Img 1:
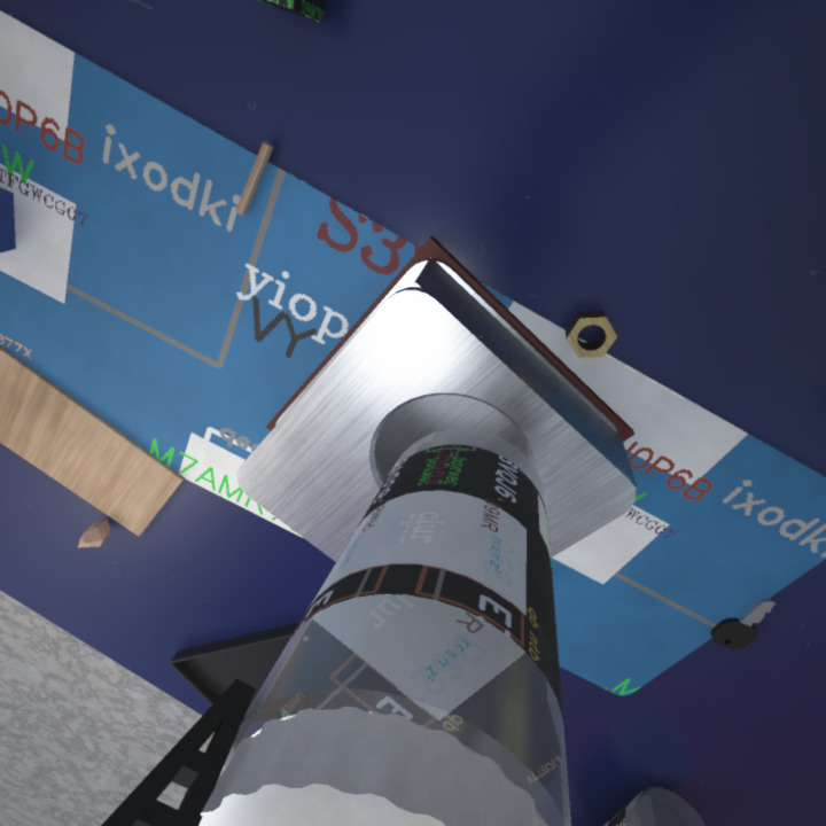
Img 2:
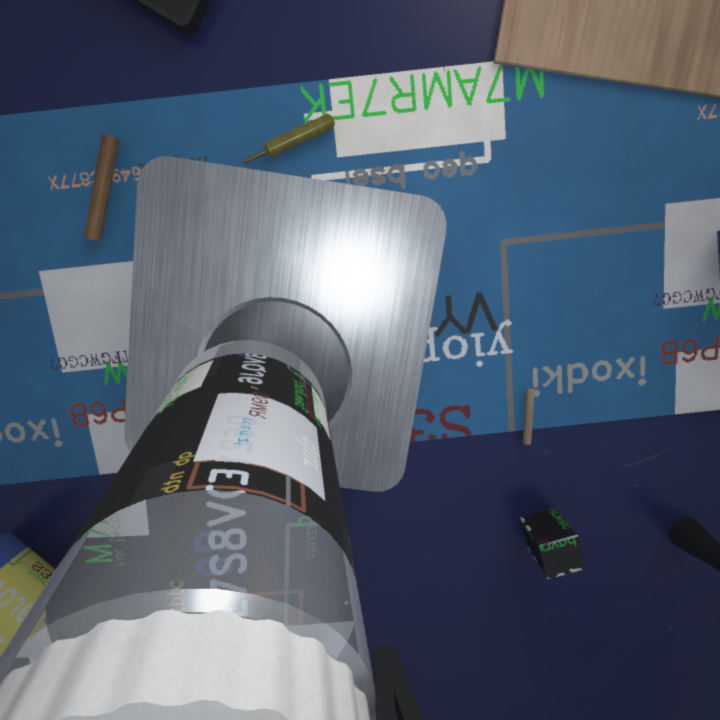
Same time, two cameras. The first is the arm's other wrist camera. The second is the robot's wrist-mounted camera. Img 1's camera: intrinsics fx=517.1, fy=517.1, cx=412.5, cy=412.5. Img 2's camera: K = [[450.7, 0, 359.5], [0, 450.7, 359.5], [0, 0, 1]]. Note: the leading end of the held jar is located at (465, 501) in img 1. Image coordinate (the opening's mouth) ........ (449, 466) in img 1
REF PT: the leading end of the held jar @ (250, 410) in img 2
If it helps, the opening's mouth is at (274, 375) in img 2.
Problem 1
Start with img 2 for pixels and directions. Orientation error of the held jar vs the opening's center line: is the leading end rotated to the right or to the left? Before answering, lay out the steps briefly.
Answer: Leading end at (250, 410)
50 mm back along its center line: (236, 479)
If it were straight, that would be at (212, 458)
The difference has a component of 21.7 px to the right
At about 3.27 px/mm, that's 21.7 / 3.27 = 6.6 mm
Its rear end leans asin(6.6 / 50) = 8° that way, so its leading end points to the left
So: left
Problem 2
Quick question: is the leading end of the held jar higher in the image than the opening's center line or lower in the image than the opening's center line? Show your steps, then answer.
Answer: Leading end at (250, 410), opening at (274, 375)
Gap along the axis ≈ 27.5 mm
Pushed straight in, it lands at (263, 393)
Its miss has a component of 17.3 px toward the bottom of the picture
Scale that way ≈ 2.06 px/mm
Offset = 17.3 / 2.06 = 8.4 mm
So: lower
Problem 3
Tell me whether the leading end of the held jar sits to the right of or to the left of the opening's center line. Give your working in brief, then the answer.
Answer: Leading end at (250, 410), opening at (274, 375)
Gap along the axis ≈ 27.5 mm
Pushed straight in, it lands at (263, 393)
Its miss has a component of 11.7 px to the left
Scale that way ≈ 2.13 px/mm
Offset = 11.7 / 2.13 = 5.5 mm
So: left
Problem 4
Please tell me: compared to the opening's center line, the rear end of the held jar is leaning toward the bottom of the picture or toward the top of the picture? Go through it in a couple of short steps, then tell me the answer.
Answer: Leading end at (250, 410)
50 mm back along its center line: (236, 479)
If it were straight, that would be at (212, 458)
The difference has a component of 22.9 px toward the bottom of the picture
At about 3.06 px/mm, that's 22.9 / 3.06 = 7.5 mm
Its rear end leans asin(7.5 / 50) = 9° that way, so its leading end points toward the top of the picture
So: down
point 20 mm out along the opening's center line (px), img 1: (444, 494)
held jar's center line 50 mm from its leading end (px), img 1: (446, 577)
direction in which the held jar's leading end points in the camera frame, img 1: [0.21, -0.30, 0.93]
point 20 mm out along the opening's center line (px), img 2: (266, 386)
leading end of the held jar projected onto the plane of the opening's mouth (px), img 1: (471, 461)
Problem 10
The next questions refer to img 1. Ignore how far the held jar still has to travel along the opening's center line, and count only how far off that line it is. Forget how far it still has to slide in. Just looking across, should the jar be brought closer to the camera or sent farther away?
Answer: farther away
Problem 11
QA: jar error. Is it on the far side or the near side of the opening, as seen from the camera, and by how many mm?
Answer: Near side, 5.0 mm
